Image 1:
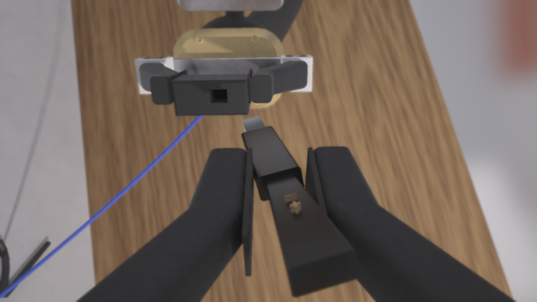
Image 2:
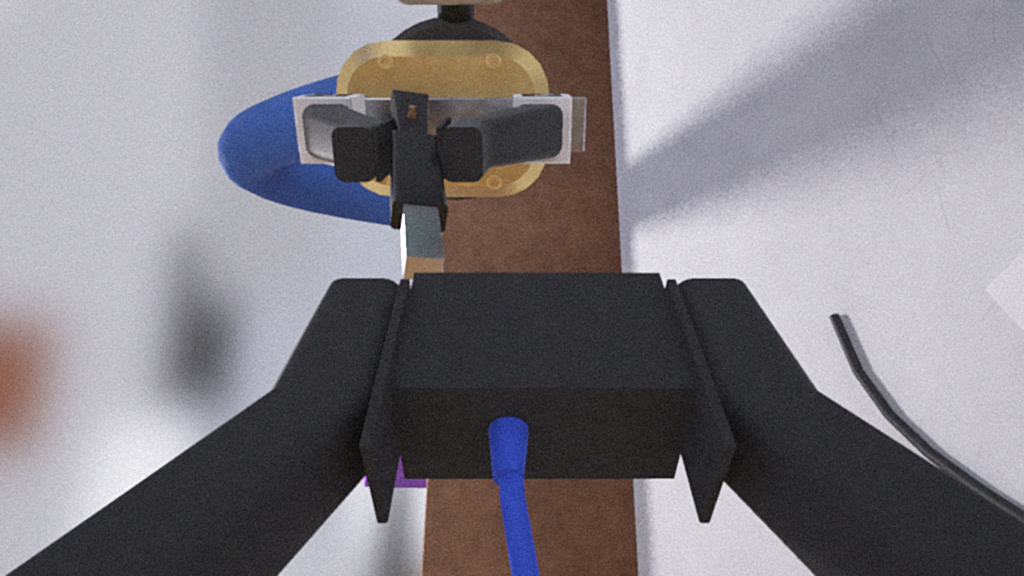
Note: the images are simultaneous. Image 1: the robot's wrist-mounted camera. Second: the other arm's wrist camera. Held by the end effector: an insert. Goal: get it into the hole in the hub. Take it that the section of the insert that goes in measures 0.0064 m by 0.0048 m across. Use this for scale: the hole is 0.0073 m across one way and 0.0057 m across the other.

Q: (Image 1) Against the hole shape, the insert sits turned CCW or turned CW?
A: CCW
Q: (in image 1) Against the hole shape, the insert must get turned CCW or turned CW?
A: CW
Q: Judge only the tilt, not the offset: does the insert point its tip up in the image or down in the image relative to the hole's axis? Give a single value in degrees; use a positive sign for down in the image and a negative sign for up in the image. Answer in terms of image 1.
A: 0
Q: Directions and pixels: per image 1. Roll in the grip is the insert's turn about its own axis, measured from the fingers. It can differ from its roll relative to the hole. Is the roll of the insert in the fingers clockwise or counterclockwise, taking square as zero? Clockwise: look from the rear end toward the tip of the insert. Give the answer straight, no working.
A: counterclockwise
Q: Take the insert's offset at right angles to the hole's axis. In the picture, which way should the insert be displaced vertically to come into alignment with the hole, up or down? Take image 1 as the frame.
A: Up
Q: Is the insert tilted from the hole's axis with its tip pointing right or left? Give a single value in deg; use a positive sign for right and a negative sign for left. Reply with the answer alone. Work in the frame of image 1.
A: -9
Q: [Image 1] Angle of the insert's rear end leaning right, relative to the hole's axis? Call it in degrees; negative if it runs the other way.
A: +9
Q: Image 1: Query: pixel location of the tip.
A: [251, 124]
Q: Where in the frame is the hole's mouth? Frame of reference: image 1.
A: [218, 96]
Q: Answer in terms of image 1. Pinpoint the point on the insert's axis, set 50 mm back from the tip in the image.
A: [279, 182]
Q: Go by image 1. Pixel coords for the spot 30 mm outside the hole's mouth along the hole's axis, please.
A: [206, 113]
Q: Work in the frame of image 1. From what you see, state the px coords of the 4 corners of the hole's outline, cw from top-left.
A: [209, 89], [227, 89], [227, 102], [210, 103]
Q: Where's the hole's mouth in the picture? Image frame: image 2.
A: [509, 306]
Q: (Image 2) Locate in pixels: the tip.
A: [423, 269]
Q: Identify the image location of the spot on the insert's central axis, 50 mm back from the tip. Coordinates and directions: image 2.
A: [413, 146]
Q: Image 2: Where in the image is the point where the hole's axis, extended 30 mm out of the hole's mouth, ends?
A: [509, 198]
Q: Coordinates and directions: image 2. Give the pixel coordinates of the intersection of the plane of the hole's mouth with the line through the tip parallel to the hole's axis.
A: [408, 344]
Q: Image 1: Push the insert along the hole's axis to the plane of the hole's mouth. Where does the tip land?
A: [253, 112]
